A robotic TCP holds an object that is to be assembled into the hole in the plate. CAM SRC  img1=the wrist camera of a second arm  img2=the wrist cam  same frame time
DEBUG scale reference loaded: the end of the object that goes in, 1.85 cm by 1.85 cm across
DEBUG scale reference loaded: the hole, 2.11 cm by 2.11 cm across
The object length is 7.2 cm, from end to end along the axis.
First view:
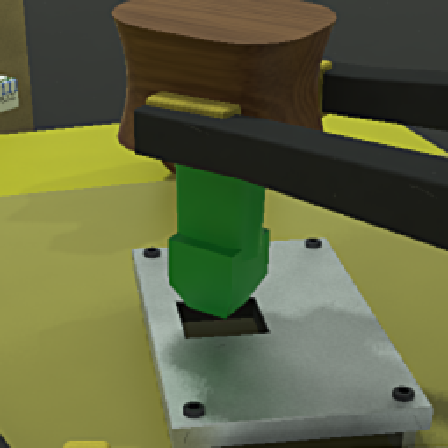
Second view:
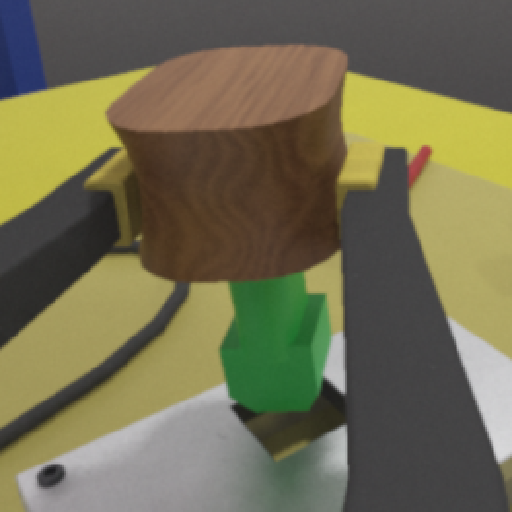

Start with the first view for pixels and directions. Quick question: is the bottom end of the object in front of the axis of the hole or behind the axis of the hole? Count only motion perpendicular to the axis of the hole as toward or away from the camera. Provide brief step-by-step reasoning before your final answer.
The first view: tip at (218, 304), hole at (221, 316)
The second view: tip at (287, 394), hole at (296, 410)
Let g be the gap along the axis, d the offset away from the first view's camera, and s the offset to the right in the first view
s ≈ -0.9 mm
In the first view it looks 3.2 mm out along the axis: 0.9 g + 0.44 d = 3.2
In the second view it looks -1.6 mm across the axis (right is positive): 0.96 d + 0.28 s = -1.6
Solving: g = 4.2 mm, d = -1.4 mm
=> In front

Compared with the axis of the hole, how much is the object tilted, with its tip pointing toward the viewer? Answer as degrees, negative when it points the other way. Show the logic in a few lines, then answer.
Tip at (218, 304)
50 mm back along its center line: (221, 113)
If it were straight, that would be at (219, 109)
The difference has a component of 3.4 px toward the viewer
At about 1.22 px/mm, that's 3.4 / 1.22 = 2.8 mm
Its upper end leans asin(2.8 / 50) = 3° that way, so its tip points away from the viewer
=> -3

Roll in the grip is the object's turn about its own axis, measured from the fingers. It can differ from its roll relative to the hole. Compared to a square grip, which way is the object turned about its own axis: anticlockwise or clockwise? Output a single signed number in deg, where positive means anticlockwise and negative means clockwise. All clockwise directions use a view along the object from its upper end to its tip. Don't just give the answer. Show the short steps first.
Across its tip, its midline runs from (200, 298) to (236, 309)
Square in the fingers, that would run from (200, 298) to (236, 309)
So it's rolled about 0°
=> 0

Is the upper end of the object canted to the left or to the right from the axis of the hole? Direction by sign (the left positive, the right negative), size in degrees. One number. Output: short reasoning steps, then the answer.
Tip at (218, 304)
50 mm back along its center line: (221, 113)
If it were straight, that would be at (219, 109)
The difference has a component of 2.3 px to the right
At about 4.3 px/mm, that's 2.3 / 4.3 = 0.5 mm
Its upper end leans asin(0.5 / 50) = 1° that way, so its tip points to the left
=> -1
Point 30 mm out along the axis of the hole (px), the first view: (222, 207)
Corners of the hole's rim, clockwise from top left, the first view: (176, 302), (253, 297), (268, 332), (186, 338)
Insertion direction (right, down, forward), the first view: [0.00, 0.84, 0.55]
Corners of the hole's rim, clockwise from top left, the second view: (230, 406), (313, 367), (363, 413), (276, 460)
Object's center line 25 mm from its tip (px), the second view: (271, 298)
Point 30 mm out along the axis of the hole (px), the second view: (285, 292)
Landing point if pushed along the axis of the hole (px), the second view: (289, 409)
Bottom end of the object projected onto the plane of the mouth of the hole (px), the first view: (217, 319)

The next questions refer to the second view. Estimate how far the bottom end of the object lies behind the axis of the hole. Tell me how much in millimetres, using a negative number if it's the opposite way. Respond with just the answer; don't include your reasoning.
0.5
